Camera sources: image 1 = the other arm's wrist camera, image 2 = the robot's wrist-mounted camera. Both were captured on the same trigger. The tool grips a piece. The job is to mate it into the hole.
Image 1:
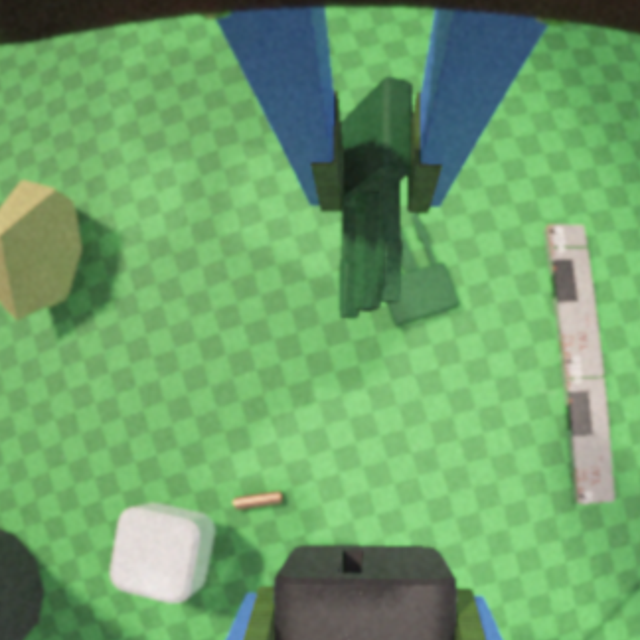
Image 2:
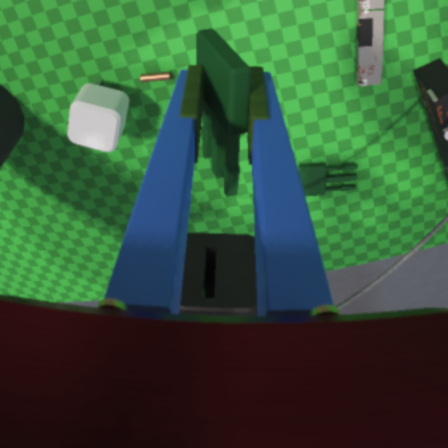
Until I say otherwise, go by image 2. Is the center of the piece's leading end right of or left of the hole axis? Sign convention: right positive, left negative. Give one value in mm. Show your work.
Tip at (219, 173), hole at (209, 271)
Gap along the axis ≈ 56.9 mm
Pushed straight in, it lands at (216, 270)
Its miss has a component of 6.8 px right
Scale that way ≈ 2.25 px/mm
Offset = 6.8 / 2.25 = 3.0 mm
=> 3.0
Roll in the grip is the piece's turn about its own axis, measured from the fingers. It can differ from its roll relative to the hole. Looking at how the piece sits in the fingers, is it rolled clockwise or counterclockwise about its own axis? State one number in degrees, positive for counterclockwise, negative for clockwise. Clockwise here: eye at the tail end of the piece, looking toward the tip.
22
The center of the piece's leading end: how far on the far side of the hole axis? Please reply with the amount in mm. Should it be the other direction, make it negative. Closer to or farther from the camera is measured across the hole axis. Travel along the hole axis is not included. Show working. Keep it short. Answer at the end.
Image 2: tip at (219, 173), hole at (209, 271)
Image 1: tip at (367, 310), hole at (351, 560)
Let g be the gap along the axis, d the offset away from image 2's camera, and s the offset to the right in image 2
s ≈ 3.0 mm
In image 2 it looks 36.2 mm out along the axis: 0.63 g + 0.78 d - 0.01 s = 36.2
In image 1 it looks 56.1 mm out along the axis: 0.98 g + 0.18 d = 56.1
Solving: g = 57.2 mm, d = 0.2 mm
=> 0.2
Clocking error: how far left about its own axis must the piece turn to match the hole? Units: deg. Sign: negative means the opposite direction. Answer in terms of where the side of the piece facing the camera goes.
22
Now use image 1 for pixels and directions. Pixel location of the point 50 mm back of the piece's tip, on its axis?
(370, 110)
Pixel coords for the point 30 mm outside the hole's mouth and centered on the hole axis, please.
(352, 428)
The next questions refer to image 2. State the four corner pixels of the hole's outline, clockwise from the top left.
(205, 246), (216, 247), (214, 298), (202, 298)
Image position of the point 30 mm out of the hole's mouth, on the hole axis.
(210, 225)
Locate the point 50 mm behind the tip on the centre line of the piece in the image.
(221, 51)
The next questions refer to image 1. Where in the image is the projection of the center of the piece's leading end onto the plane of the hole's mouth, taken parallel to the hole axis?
(364, 560)
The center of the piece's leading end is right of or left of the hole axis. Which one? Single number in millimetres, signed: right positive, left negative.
3.0
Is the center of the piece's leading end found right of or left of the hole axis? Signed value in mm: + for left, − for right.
-3.0
